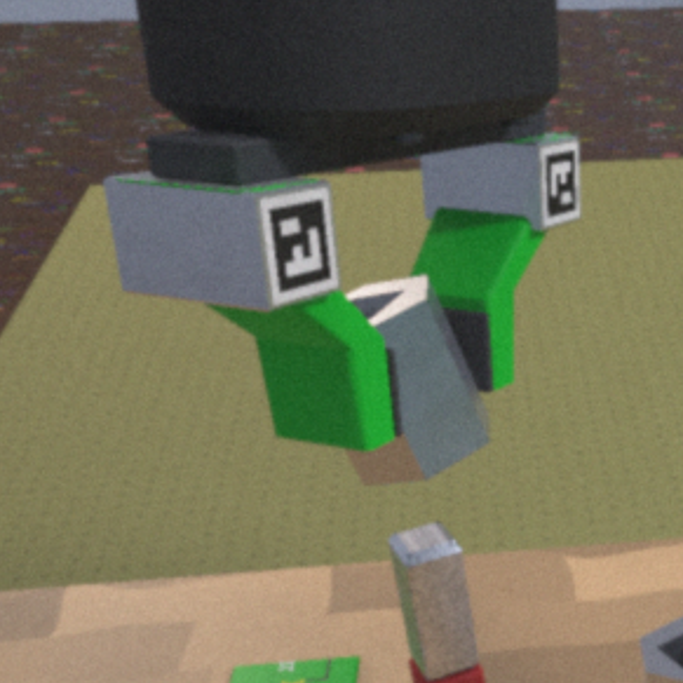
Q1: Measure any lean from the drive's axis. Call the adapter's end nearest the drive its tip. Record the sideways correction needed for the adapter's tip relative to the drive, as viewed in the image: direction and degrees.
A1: Left, 15°
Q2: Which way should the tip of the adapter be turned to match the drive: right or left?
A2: Left
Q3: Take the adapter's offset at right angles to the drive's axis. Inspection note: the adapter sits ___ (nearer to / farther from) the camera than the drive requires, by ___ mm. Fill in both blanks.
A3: Nearer to, 14.5 mm
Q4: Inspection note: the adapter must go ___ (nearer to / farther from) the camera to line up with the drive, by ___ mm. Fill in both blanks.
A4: Farther from, 14.5 mm
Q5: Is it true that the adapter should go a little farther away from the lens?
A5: Yes
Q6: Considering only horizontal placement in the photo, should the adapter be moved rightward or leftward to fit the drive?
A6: It should be moved leftward.
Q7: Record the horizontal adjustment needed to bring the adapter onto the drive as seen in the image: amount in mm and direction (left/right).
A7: 3.9 mm left
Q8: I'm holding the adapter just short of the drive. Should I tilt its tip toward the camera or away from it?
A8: Away from the camera.
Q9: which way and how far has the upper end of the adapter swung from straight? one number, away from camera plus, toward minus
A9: +7°
